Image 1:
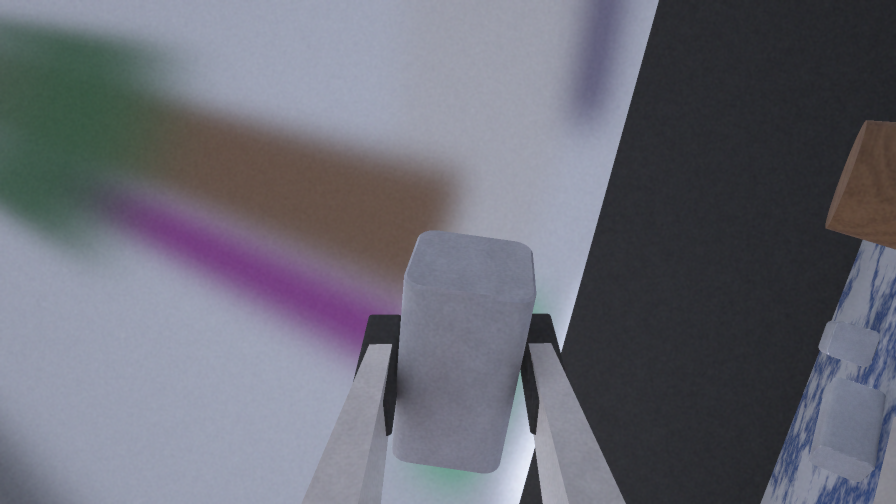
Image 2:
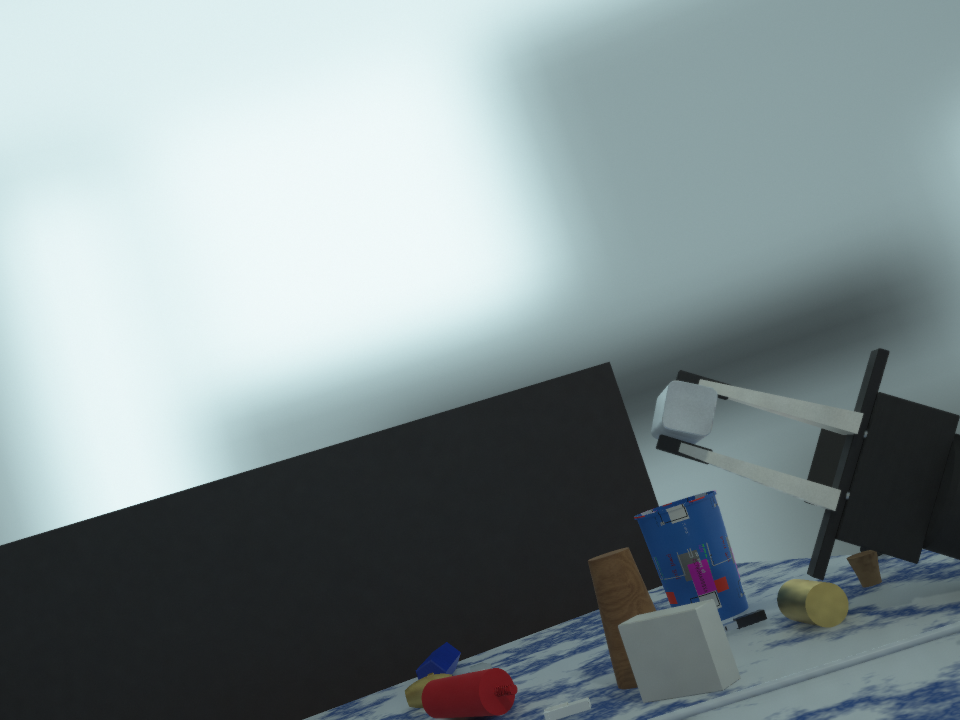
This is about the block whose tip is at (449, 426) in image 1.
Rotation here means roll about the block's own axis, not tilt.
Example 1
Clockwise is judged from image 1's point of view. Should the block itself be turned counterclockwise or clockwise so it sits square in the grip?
counterclockwise
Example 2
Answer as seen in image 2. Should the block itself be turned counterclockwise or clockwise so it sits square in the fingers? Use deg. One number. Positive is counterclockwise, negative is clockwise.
-5.4
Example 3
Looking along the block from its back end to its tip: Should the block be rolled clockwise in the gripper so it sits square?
no
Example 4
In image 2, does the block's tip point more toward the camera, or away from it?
toward
